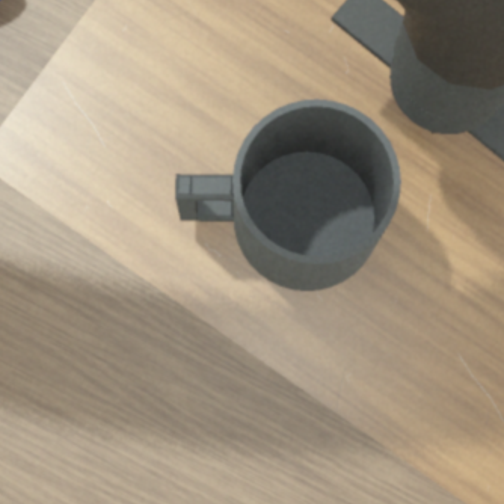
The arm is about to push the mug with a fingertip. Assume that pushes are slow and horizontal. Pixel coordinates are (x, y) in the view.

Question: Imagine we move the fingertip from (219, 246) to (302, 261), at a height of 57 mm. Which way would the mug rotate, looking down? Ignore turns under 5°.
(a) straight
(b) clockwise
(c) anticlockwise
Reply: c

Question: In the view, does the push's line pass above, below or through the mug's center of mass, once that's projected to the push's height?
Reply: Below it

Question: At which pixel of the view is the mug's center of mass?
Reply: (298, 203)

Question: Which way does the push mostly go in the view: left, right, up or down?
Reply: right
